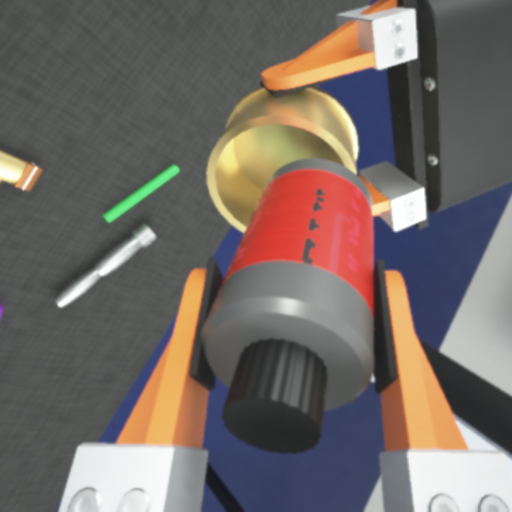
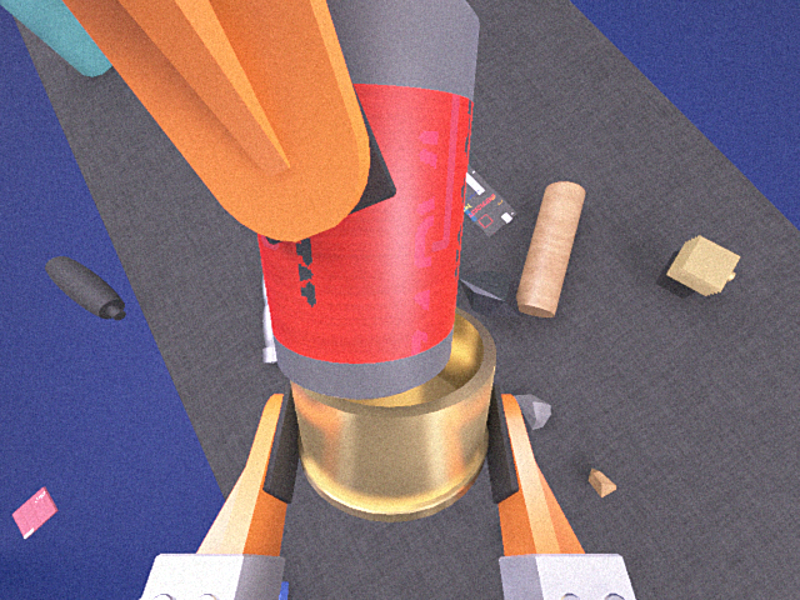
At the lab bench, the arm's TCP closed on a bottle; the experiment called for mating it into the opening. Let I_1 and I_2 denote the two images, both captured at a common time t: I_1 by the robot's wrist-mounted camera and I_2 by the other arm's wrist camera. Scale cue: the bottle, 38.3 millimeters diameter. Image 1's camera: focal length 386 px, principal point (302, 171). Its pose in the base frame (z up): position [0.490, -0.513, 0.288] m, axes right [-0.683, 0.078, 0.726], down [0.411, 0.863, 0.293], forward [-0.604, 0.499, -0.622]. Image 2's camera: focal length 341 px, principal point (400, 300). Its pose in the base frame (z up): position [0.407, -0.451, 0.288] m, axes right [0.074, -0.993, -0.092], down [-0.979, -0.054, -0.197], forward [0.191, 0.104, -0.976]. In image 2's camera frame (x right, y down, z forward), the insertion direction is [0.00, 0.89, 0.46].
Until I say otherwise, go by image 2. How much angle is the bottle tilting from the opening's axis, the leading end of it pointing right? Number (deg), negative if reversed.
-1
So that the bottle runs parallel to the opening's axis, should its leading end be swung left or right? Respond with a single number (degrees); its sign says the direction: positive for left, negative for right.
-1
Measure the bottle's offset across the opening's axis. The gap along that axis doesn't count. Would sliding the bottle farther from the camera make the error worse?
No
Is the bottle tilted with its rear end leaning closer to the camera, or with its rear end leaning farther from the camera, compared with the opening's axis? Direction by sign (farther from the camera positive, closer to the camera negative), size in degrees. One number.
4
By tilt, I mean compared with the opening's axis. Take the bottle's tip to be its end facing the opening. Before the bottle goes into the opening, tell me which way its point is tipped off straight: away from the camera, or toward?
Toward
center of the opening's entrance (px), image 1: (281, 186)
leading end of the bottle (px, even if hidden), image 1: (317, 204)
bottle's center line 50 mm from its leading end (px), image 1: (292, 324)
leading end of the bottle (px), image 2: (366, 349)
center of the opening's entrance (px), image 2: (392, 340)
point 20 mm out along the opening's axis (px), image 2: (391, 270)
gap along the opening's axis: 5.8 mm
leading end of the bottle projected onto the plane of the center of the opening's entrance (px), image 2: (367, 369)
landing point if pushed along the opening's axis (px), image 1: (317, 194)
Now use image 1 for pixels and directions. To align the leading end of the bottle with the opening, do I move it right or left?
left
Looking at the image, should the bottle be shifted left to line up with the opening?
Yes
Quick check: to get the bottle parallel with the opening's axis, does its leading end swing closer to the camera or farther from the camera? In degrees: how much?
farther, 1°
